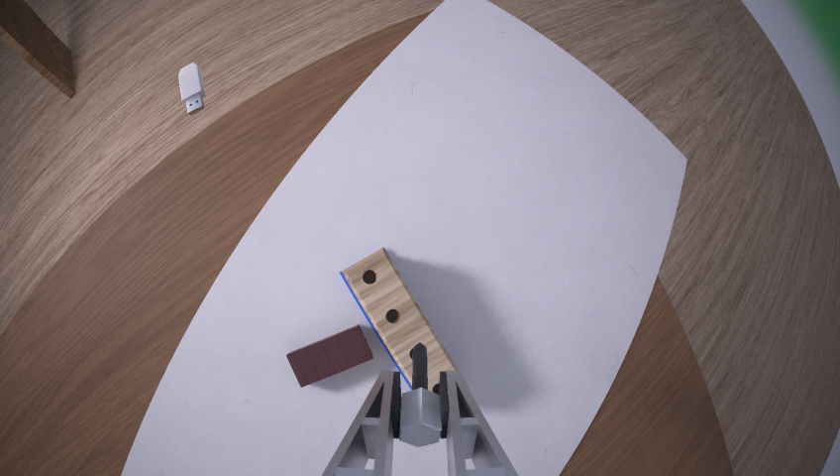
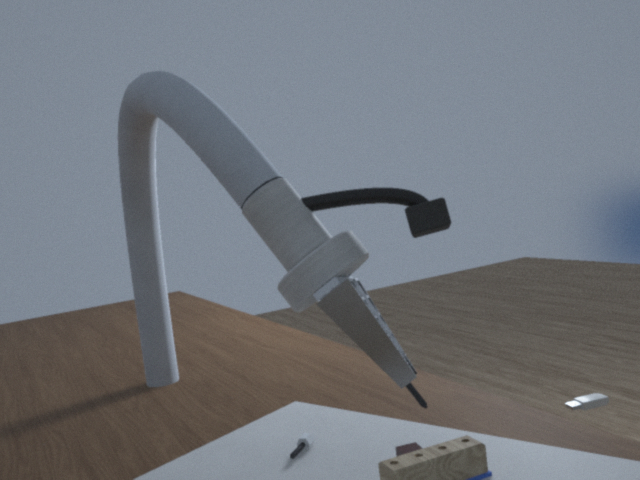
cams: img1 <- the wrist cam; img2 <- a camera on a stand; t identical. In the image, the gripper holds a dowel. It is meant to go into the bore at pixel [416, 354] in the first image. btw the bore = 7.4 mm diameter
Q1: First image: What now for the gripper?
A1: Swing the dowel's rear end 7° to the right and 33° toward the top of the picture, pivoting on its tip. Move the dowel 4.2 mm to the right and 10.7 mm toward the bottom of the picture. Then guide it straight in.
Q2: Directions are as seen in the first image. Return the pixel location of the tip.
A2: [419, 344]
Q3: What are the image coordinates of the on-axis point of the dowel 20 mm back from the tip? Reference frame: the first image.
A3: [419, 379]
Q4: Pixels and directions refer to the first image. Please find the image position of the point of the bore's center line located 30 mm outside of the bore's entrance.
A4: [426, 365]
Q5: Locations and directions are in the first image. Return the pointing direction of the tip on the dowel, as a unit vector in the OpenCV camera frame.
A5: [0.00, -0.40, 0.92]
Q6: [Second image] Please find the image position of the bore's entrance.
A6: [418, 455]
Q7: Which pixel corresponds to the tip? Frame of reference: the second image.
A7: [426, 408]
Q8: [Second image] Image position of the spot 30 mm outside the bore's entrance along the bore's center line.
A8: [414, 420]
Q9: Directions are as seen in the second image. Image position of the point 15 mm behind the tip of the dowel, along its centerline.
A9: [415, 393]
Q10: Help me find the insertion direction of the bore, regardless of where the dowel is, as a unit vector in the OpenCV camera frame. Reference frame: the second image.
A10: [0.12, 0.99, 0.09]
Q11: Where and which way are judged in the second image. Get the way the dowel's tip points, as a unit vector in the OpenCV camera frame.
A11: [0.62, 0.78, -0.14]
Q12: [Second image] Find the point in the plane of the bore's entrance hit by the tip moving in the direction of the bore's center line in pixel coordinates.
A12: [431, 452]
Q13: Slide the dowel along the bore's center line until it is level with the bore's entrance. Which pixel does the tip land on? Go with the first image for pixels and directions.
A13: [408, 334]
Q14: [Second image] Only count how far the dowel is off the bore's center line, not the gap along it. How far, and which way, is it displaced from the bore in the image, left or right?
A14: 10.9 mm right
